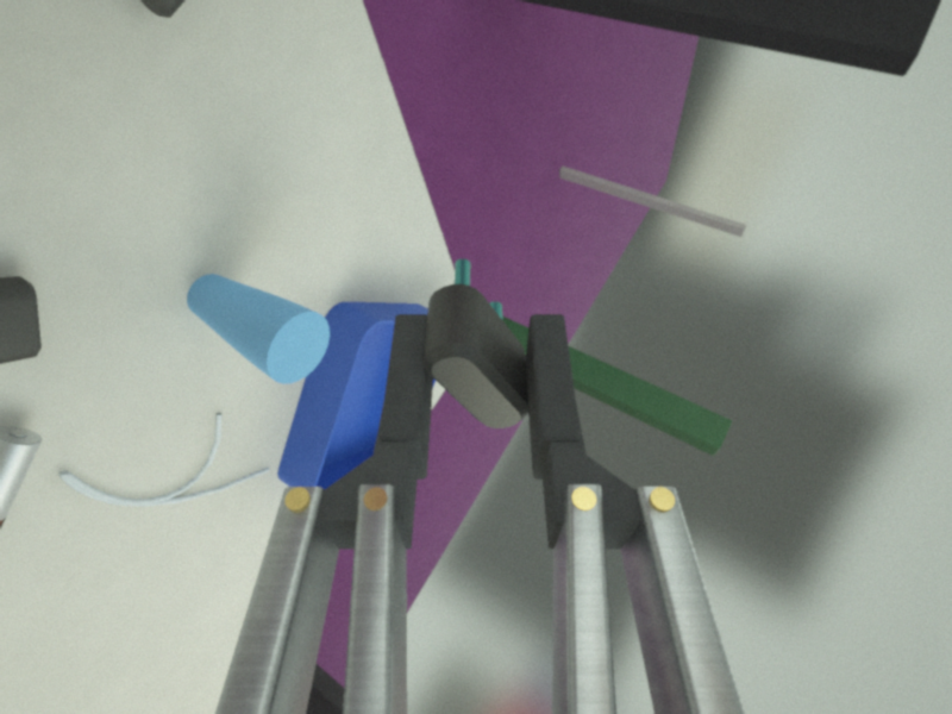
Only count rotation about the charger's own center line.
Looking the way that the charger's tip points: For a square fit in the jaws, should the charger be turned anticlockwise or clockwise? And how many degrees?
Clockwise, 30°
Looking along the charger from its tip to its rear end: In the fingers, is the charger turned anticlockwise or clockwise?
Clockwise
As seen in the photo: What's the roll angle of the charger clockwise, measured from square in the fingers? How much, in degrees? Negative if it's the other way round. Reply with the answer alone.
-30
